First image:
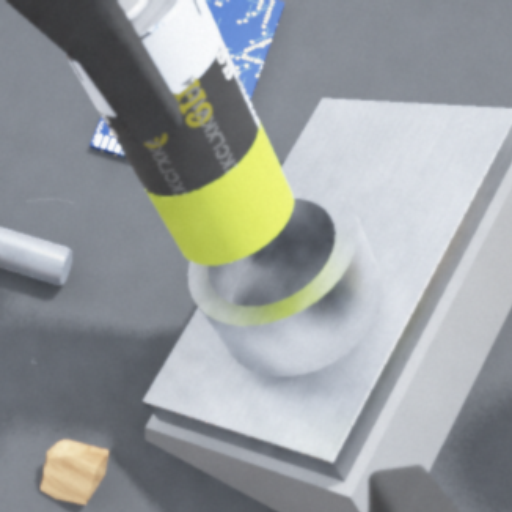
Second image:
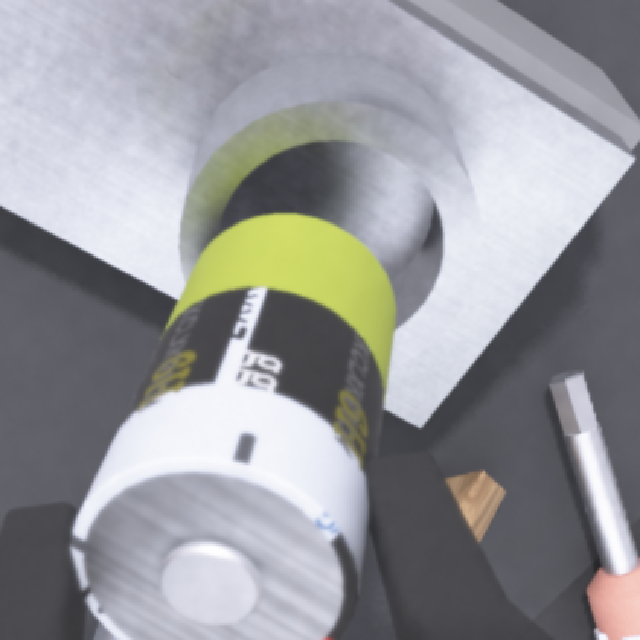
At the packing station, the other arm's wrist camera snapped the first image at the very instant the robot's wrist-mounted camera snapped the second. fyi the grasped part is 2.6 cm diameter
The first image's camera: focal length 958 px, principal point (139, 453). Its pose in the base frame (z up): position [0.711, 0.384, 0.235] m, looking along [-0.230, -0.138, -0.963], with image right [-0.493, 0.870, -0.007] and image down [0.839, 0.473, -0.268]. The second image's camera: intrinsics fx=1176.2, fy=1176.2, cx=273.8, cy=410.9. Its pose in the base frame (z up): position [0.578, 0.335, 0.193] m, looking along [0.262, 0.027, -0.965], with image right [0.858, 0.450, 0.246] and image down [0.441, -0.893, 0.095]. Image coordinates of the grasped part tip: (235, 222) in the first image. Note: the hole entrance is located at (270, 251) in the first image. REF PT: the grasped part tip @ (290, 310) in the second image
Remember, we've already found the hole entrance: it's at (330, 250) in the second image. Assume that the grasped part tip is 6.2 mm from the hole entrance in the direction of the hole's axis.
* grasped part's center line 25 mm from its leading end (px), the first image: (185, 126)
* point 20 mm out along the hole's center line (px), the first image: (234, 186)
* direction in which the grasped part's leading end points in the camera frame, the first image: [0.46, 0.58, 0.68]
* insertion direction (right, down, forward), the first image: [0.45, 0.47, 0.76]
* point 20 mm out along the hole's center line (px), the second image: (334, 325)
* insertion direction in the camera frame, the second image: [0.02, -0.54, 0.84]
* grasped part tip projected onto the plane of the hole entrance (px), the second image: (291, 287)
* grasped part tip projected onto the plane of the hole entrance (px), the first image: (246, 241)
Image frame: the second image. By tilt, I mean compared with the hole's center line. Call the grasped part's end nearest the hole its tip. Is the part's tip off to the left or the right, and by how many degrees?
The right, 8°
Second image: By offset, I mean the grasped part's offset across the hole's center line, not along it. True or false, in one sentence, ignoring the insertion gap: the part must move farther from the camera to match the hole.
False, it must not move farther from the camera.
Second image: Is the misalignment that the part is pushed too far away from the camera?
Yes
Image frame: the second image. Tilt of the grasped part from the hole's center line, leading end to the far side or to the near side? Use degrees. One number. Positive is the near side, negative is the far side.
1
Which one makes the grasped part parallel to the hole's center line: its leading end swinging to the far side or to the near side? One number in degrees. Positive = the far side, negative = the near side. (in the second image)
1
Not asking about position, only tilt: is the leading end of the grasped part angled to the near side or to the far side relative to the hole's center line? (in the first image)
near side
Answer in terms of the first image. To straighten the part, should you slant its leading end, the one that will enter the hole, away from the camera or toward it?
away
